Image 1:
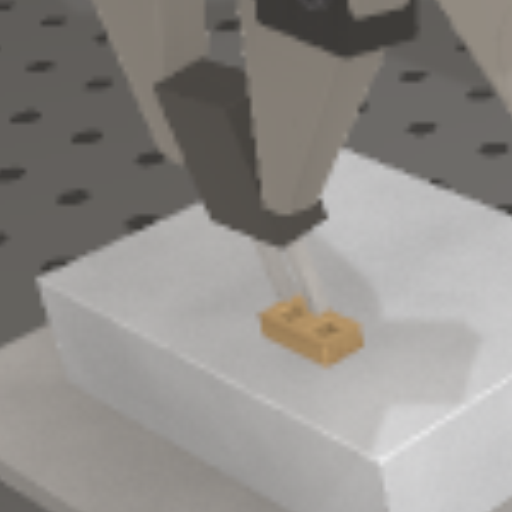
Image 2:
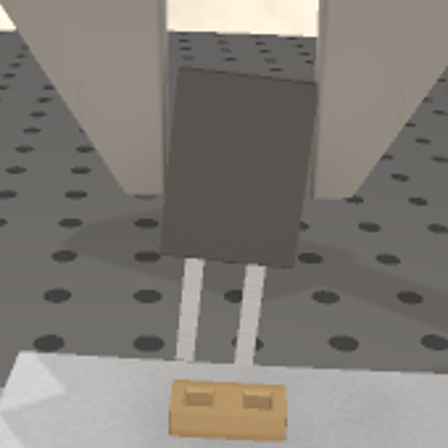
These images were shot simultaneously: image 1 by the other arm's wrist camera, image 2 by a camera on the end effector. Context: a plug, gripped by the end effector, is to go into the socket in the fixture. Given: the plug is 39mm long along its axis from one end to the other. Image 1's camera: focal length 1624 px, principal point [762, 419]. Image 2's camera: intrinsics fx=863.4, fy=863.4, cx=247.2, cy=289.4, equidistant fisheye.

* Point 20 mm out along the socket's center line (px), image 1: [286, 208]
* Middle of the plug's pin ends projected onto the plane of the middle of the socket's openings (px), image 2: [212, 389]
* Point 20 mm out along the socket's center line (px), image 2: [237, 268]
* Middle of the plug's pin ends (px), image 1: [303, 302]
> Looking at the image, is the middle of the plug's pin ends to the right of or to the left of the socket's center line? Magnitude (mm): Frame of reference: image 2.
Left, 2.3 mm
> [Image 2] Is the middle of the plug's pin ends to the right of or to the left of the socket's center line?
Left
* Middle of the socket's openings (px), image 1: [309, 319]
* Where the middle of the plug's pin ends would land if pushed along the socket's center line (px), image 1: [308, 329]
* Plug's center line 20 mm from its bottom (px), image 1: [259, 195]
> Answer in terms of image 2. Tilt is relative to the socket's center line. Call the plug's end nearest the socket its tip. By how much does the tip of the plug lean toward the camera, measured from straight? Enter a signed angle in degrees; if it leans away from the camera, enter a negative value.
9°
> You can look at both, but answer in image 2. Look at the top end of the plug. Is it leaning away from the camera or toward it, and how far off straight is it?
Away from the camera, 9 degrees
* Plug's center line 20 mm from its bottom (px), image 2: [230, 218]
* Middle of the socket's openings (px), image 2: [228, 398]
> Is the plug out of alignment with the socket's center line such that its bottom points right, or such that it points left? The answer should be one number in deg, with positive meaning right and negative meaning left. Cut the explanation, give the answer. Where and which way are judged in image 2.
-3
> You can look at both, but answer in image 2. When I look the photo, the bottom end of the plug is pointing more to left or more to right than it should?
left
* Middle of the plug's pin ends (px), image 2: [214, 359]
